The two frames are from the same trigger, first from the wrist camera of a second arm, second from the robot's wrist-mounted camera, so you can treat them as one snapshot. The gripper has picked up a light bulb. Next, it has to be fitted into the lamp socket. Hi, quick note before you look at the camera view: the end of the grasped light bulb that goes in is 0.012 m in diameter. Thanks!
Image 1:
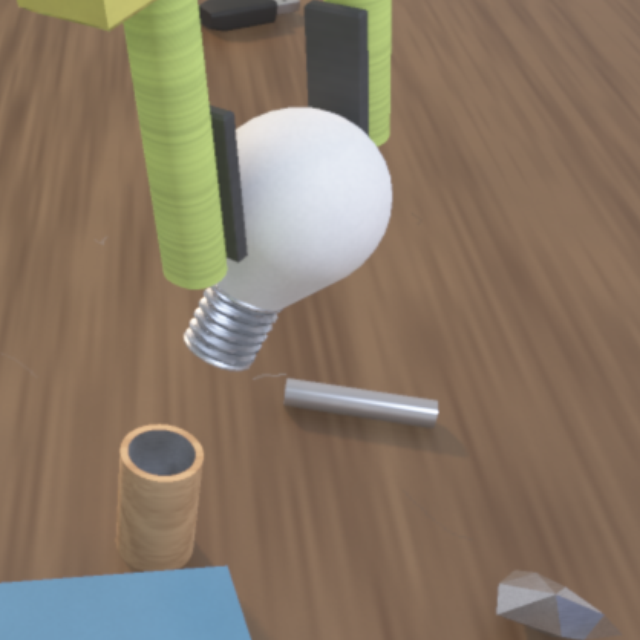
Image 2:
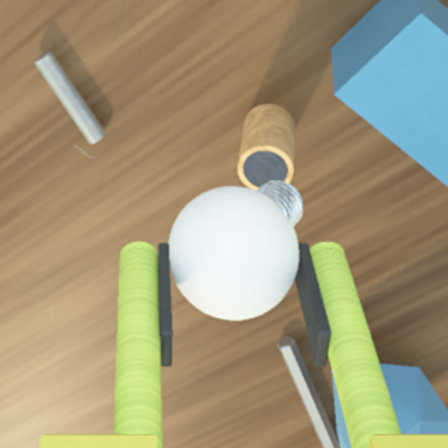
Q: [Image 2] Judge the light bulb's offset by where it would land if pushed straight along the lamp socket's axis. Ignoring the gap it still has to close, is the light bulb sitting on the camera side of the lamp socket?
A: Yes
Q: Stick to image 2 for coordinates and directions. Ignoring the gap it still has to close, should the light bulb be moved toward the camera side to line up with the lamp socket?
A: No
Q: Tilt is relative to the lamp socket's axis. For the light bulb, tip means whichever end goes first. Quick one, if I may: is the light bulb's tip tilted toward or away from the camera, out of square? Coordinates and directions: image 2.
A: Away
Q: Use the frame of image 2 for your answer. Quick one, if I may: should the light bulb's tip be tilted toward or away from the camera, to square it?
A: Toward
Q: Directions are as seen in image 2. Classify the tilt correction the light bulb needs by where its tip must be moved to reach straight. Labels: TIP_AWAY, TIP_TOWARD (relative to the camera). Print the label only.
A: TIP_TOWARD
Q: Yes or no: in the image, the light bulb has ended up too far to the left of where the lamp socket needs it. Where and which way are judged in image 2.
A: No
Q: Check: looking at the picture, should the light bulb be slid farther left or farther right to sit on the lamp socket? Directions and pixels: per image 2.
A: Farther left
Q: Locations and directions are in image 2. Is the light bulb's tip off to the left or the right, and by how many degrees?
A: The right, 20°
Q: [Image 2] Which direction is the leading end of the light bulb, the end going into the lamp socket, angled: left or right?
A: right
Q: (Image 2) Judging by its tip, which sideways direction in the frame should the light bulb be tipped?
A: Left
